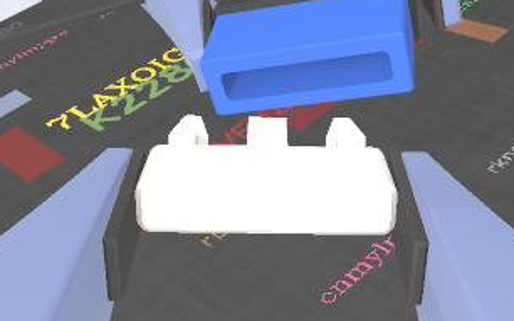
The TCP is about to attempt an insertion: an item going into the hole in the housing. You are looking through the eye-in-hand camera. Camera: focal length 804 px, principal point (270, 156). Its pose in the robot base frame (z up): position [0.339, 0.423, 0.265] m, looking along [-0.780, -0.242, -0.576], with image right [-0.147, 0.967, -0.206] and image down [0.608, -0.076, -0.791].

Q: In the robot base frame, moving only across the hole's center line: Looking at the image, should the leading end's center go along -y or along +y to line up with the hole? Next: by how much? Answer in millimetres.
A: +y, 4.3 mm
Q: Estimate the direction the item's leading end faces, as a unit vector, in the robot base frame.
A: [-0.95, -0.20, -0.25]
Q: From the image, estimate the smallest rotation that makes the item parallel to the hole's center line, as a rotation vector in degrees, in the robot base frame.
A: [0, 16, -12]
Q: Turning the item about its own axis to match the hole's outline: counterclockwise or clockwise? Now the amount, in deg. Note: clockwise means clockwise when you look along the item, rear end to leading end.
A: counterclockwise, 14°
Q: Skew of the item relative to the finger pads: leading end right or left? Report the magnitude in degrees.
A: 0°
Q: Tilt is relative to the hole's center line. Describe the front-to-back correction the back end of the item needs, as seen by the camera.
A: Leaning away from the camera
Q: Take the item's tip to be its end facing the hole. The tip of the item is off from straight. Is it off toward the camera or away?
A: away
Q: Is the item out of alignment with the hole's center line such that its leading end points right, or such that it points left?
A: left
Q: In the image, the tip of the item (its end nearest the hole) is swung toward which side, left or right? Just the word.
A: left
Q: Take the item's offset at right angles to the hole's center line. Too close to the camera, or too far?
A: Too close.
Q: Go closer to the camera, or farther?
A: Farther.
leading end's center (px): (267, 131)
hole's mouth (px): (305, 77)
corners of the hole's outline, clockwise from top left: (218, 74), (388, 50), (394, 80), (228, 101)
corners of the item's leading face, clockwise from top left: (183, 115), (351, 117), (349, 146), (184, 144)
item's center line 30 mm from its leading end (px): (266, 192)
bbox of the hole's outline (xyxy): [218, 50, 394, 101]
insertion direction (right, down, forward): [0.14, -0.63, 0.76]
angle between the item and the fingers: 6°
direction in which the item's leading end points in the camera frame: [0.00, -0.36, 0.93]
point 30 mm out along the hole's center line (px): (288, 164)
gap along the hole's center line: 23.5 mm
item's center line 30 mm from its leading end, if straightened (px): (241, 239)
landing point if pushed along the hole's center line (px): (282, 65)
